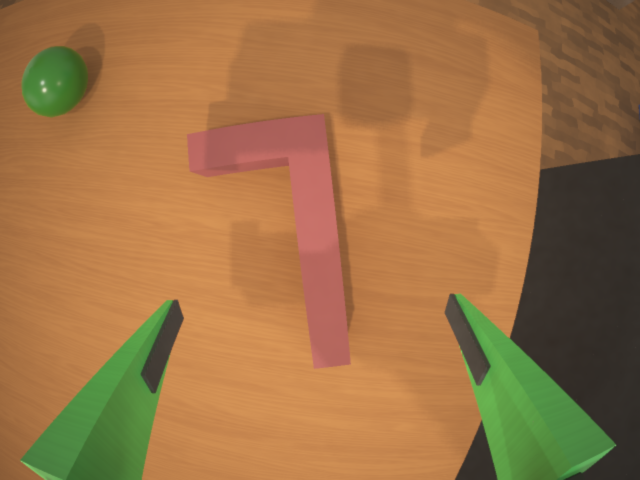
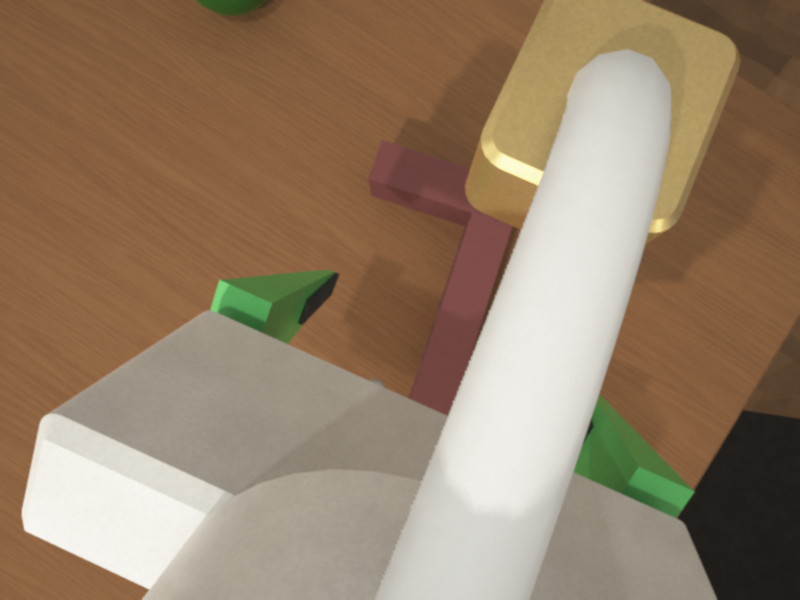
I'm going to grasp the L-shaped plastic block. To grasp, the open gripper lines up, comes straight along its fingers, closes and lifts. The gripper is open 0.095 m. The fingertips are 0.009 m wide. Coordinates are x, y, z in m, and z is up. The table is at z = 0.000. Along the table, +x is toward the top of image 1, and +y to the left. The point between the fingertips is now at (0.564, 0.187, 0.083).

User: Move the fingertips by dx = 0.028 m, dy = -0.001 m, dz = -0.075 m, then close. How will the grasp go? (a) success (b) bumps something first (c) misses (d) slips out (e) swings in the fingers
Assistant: a
